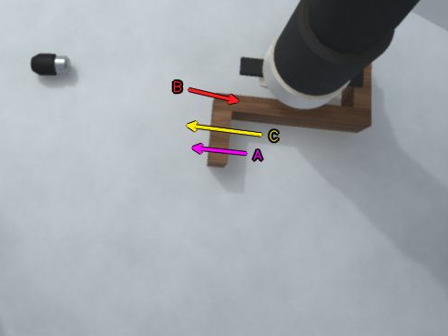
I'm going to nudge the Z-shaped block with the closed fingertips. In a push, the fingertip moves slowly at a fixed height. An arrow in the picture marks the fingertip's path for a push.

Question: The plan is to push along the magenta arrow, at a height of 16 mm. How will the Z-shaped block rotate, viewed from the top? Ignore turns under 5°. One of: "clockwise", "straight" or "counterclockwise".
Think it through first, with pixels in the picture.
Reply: The push goes from (245, 153) to (193, 147).
In the picture, it goes mostly left.
The center of mass is at (288, 113).
The push's line passes below the center of mass.
Pushing left, below the center of mass, turns it clockwise.
Answer: clockwise
